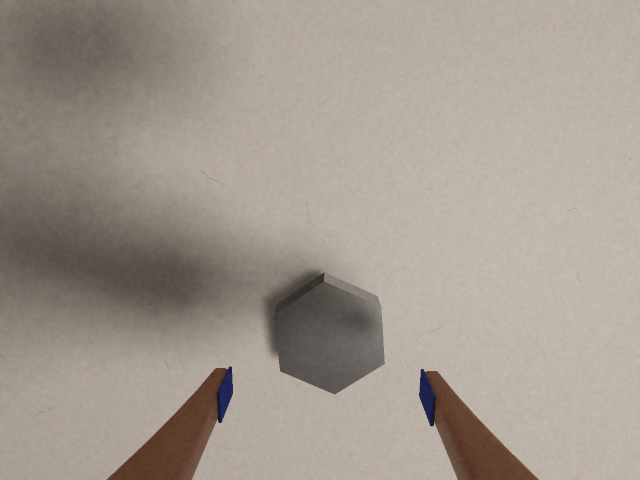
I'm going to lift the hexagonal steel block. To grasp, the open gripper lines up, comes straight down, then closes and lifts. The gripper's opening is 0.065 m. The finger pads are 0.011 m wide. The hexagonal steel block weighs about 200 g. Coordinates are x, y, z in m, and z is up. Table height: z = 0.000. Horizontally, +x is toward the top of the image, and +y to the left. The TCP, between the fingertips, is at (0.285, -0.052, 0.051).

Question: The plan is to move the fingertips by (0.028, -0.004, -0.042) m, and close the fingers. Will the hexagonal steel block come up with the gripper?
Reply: No

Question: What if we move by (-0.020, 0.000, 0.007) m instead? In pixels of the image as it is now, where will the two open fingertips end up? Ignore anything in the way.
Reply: (230, 443) and (421, 446)
